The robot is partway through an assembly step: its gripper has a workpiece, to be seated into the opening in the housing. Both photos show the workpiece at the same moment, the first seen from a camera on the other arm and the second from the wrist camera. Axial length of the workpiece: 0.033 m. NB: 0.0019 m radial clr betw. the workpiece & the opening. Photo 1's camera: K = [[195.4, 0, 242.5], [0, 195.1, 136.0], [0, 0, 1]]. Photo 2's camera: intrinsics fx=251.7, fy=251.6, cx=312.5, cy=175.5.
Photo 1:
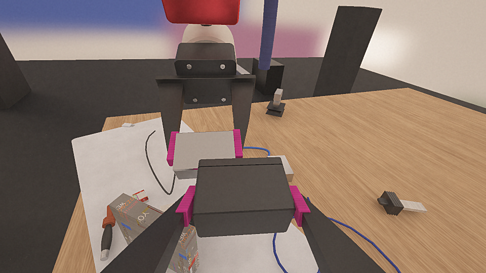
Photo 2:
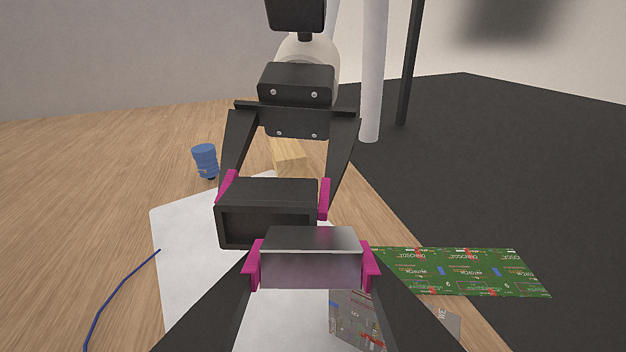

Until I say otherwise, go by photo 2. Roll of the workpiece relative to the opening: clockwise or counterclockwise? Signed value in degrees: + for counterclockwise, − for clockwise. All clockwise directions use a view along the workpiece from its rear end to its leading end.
0
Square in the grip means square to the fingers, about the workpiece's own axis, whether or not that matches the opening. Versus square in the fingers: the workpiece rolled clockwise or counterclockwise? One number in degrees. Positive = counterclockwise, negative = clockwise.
0
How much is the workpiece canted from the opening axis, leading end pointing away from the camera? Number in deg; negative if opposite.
16
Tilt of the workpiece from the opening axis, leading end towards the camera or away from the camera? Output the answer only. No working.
Away
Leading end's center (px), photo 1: (206,173)
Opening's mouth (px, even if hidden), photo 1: (240,172)
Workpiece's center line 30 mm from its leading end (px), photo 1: (206,140)
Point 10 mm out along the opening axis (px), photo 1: (239,162)
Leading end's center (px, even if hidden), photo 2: (311,241)
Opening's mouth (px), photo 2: (266,229)
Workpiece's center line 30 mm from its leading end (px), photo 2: (311,267)
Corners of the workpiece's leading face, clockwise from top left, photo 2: (272,226), (350,227), (349,255), (272,254)
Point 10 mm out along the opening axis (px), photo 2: (262,240)
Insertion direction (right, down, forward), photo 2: [0.03, -0.41, 0.91]
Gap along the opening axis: 3.2 mm
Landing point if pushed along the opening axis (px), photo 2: (311,237)
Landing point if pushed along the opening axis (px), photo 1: (205,177)
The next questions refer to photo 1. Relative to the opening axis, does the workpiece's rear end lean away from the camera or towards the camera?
Towards
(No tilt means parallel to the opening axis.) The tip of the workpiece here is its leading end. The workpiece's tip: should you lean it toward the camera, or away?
toward
